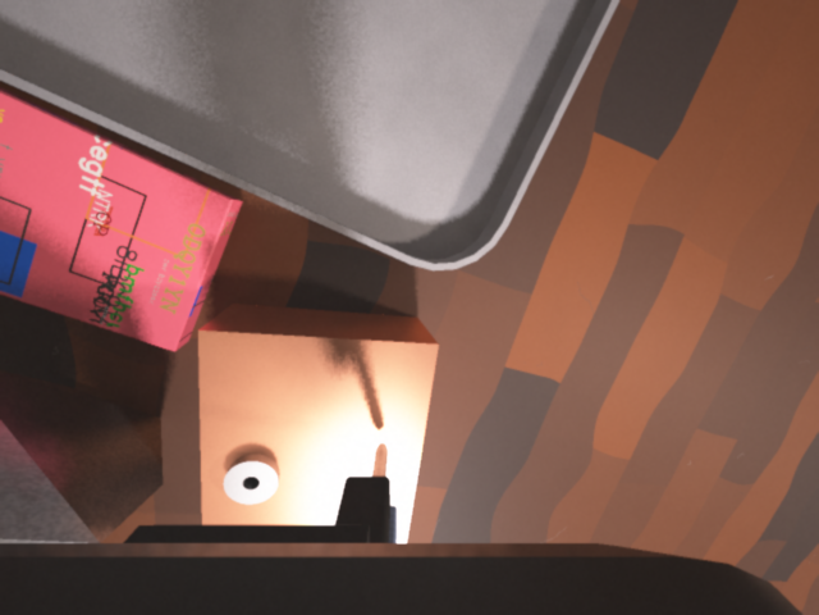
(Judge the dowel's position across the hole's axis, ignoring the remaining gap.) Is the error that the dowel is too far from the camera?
No
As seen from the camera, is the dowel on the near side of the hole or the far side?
near
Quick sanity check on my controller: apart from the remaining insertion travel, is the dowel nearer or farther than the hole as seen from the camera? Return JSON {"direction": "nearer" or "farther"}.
{"direction": "nearer"}
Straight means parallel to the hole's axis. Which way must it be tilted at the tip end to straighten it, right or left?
left
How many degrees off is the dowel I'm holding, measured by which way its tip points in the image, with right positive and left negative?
11°
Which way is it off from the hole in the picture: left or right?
Right
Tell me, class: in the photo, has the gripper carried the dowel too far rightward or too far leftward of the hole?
It has carried it too far rightward.
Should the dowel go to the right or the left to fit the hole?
It should go to the left.
